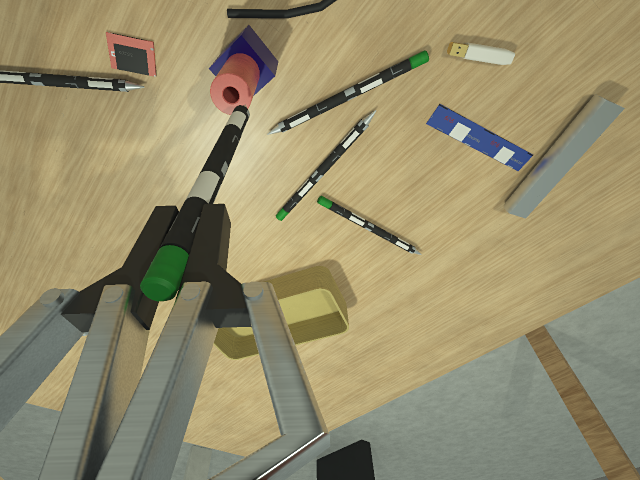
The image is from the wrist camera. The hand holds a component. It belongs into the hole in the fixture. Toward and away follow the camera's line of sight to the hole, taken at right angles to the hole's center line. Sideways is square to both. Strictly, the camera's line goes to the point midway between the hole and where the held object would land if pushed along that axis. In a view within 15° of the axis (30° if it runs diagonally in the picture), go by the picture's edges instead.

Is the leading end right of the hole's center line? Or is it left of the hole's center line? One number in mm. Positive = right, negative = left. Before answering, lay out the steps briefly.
Leading end at x=245, y=105, hole at x=230, y=95
Gap along the axis ≈ 5.5 mm
Pushed straight in, it lands at x=246, y=102
Its miss has a component of 17.1 px right
Scale that way ≈ 1.89 px/mm
Offset = 17.1 / 1.89 = 9.0 mm
Answer: 9.0
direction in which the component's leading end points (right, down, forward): [-0.01, -0.63, 0.78]
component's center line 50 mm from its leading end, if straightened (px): x=231, y=143
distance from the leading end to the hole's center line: 9.1 mm
